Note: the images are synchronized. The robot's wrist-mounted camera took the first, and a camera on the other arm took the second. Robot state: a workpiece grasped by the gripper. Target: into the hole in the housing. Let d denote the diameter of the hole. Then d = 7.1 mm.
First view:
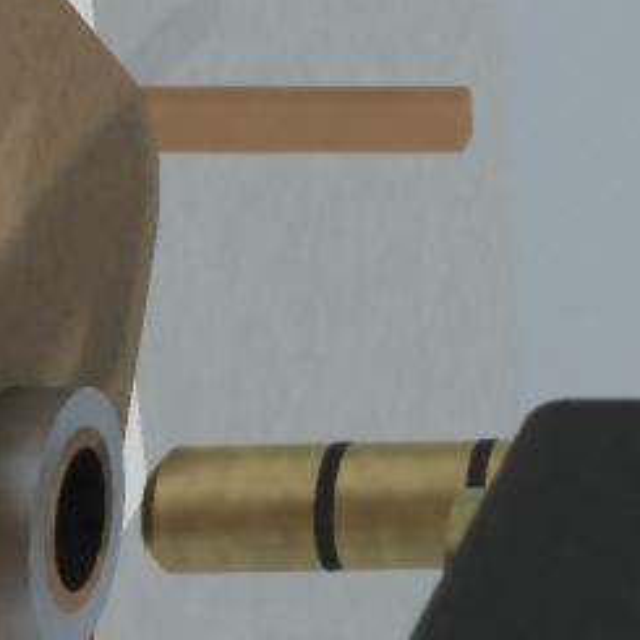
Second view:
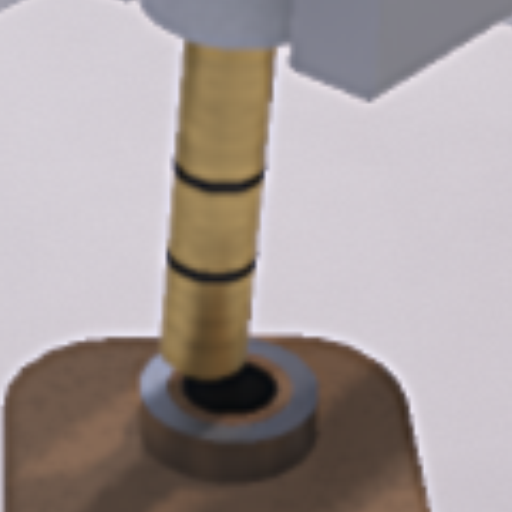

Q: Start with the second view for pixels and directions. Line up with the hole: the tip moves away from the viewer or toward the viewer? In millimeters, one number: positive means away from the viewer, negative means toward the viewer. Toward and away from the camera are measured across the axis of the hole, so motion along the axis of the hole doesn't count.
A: 1.1

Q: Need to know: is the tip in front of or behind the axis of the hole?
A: In front

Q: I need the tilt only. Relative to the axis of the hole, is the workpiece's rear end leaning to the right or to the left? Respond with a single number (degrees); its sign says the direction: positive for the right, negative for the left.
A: 2

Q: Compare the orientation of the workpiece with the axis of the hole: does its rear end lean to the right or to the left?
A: Right

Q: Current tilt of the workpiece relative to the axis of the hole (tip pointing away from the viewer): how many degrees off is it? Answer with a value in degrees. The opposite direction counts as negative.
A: 0

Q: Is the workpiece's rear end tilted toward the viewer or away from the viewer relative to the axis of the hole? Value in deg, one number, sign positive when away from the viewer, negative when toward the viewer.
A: 0
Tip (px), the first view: [156, 509]
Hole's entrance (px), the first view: [79, 518]
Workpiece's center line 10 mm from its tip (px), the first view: [351, 506]
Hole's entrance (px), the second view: [229, 387]
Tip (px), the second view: [202, 361]
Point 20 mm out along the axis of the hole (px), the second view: [240, 155]
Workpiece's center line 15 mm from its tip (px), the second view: [217, 187]
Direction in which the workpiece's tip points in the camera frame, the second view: [-0.05, 0.83, 0.56]
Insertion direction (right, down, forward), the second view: [-0.01, 0.83, 0.56]
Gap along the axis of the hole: 3.0 mm
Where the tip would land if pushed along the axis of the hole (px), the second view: [200, 395]
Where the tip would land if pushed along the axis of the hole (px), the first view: [96, 509]
